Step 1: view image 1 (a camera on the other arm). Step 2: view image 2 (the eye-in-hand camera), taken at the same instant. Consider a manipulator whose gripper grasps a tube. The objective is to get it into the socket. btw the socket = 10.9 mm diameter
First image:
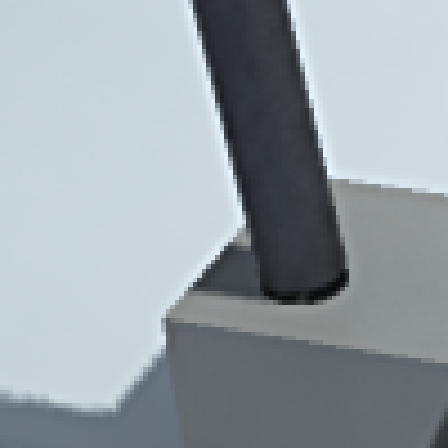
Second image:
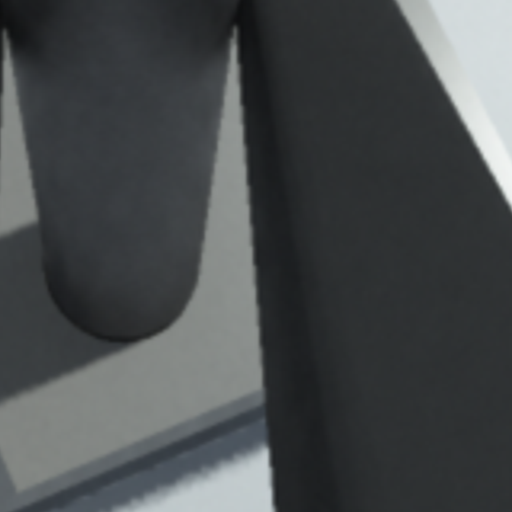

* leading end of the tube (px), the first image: x=304, y=272
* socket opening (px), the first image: x=305, y=280
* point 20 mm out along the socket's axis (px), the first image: x=289, y=139
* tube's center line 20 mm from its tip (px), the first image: x=268, y=122
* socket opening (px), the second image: x=119, y=266
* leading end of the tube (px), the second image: x=123, y=262
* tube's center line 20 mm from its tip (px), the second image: x=121, y=181
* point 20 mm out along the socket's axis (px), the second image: x=182, y=190
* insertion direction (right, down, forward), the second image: [-0.13, 0.30, 0.95]
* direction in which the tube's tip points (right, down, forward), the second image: [0.07, 0.31, 0.95]
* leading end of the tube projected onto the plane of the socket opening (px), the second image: x=119, y=266
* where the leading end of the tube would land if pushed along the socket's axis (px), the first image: x=305, y=280
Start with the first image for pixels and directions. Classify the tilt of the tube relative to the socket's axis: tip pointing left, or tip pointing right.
right
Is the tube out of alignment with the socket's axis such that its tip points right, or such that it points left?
right
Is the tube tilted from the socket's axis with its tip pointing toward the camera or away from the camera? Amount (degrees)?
9° toward
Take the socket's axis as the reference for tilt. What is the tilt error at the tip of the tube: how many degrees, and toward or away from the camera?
9° toward the camera
